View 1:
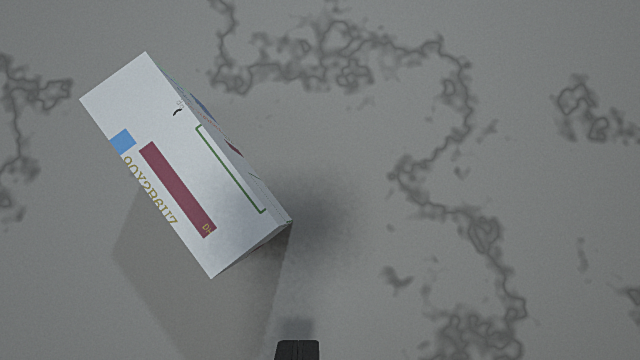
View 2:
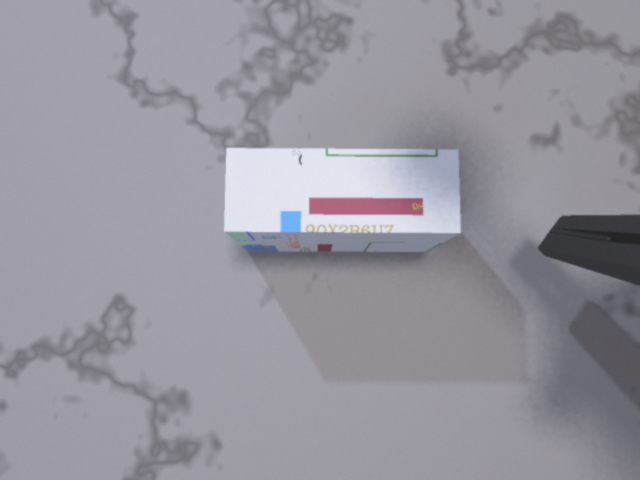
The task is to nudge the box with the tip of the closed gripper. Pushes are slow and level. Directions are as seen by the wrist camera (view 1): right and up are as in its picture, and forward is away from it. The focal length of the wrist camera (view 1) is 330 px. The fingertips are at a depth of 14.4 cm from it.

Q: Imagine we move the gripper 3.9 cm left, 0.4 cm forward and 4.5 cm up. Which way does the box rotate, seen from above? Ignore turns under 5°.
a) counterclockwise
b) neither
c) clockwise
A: c
